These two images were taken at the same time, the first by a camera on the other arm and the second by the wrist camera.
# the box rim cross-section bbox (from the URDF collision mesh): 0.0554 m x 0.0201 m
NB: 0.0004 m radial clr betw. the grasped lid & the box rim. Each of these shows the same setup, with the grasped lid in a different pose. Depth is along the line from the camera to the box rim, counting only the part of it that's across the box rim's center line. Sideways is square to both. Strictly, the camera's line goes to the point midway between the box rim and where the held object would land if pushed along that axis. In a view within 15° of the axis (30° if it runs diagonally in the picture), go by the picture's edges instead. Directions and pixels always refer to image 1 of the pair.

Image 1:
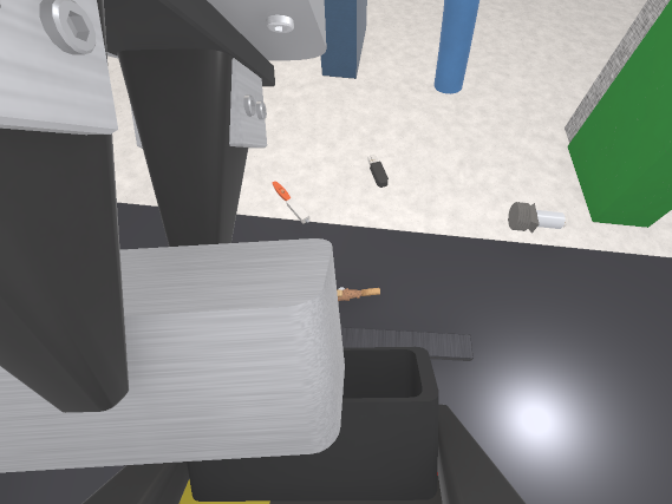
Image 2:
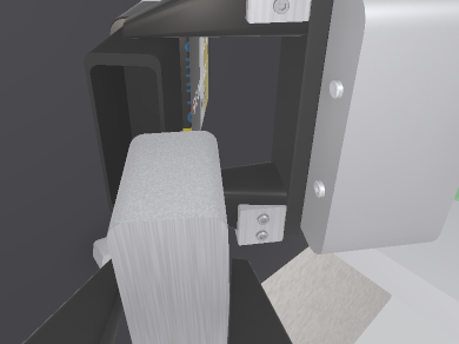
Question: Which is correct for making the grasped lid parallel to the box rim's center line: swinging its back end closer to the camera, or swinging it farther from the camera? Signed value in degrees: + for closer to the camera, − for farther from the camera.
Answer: -8
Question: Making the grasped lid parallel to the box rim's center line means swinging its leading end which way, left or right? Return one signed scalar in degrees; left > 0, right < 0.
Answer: 5
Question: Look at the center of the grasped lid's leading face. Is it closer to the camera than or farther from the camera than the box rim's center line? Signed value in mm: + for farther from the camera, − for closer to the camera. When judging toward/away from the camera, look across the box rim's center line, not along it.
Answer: -4.7
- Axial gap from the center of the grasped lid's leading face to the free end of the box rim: 3.1 mm

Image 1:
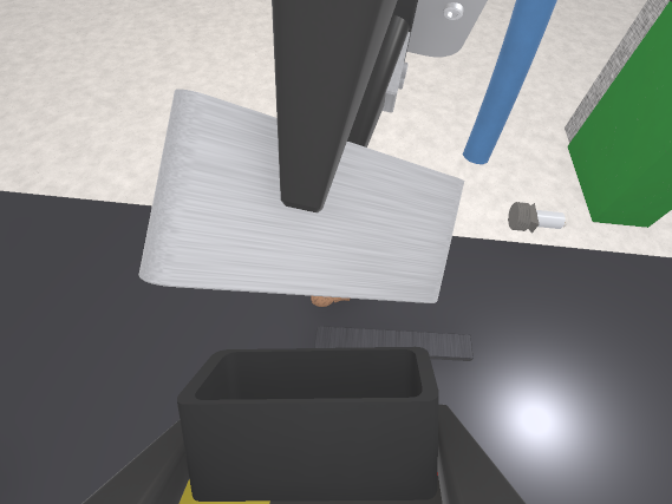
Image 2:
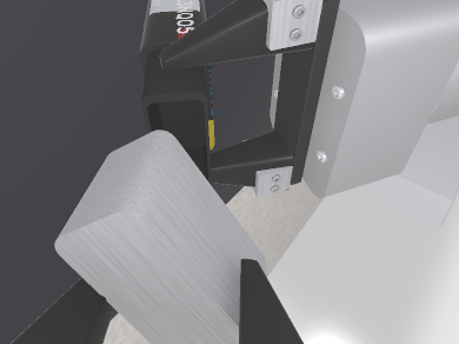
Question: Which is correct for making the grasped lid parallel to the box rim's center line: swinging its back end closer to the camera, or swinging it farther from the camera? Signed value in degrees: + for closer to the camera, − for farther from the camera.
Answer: 6
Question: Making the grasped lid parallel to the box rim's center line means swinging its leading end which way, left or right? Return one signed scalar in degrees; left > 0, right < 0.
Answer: -15
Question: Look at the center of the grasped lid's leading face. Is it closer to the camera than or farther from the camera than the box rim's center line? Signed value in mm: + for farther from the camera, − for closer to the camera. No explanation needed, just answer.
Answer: -2.6
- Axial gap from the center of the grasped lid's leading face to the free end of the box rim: 23.6 mm

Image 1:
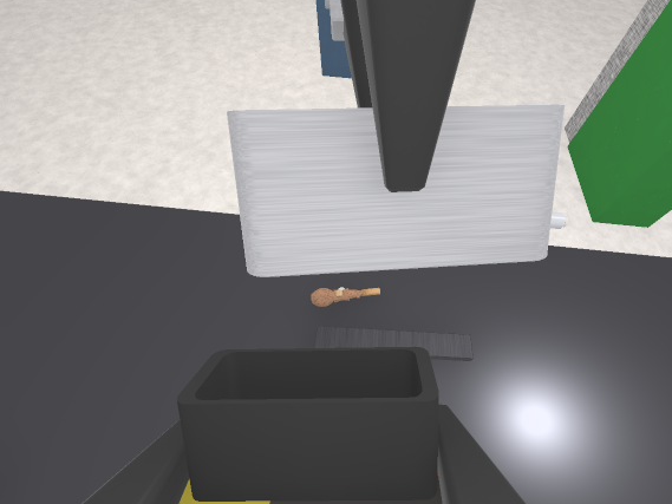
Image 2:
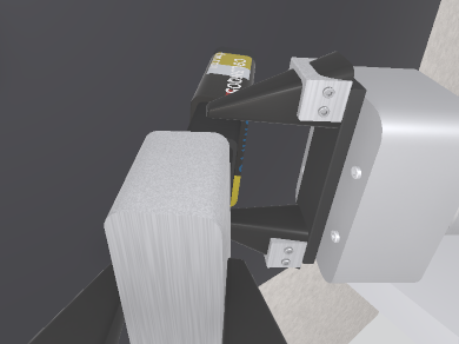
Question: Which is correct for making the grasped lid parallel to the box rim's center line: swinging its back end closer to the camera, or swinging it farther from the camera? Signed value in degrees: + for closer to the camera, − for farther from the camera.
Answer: -4
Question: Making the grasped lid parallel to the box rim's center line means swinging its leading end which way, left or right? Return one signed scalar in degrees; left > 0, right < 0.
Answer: 0
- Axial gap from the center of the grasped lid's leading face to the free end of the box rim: 29.1 mm

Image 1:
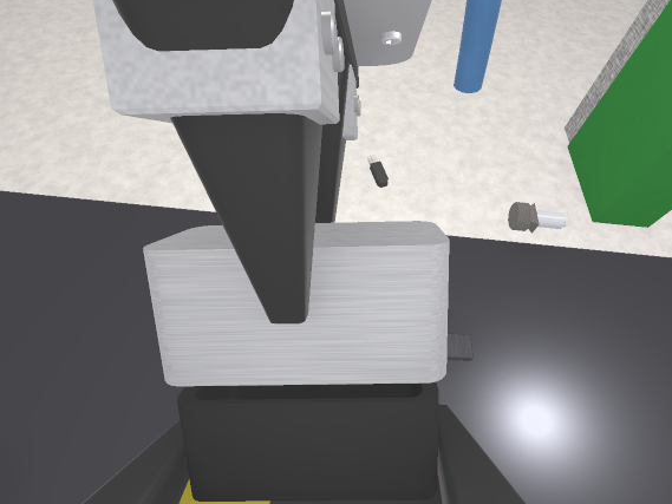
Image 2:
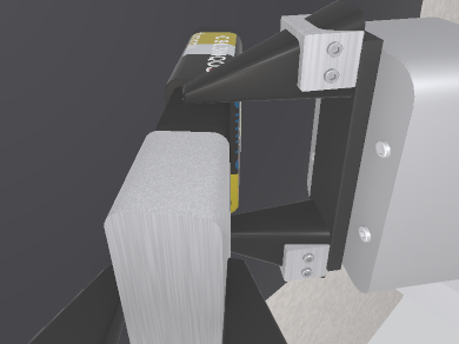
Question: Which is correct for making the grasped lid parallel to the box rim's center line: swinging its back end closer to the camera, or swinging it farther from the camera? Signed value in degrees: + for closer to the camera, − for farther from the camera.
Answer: 0
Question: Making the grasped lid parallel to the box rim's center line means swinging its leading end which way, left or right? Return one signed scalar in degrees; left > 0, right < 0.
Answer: 0
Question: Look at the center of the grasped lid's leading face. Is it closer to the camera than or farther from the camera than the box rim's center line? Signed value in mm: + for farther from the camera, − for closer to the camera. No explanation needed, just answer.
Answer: 0.0
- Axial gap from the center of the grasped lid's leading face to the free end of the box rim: 5.0 mm
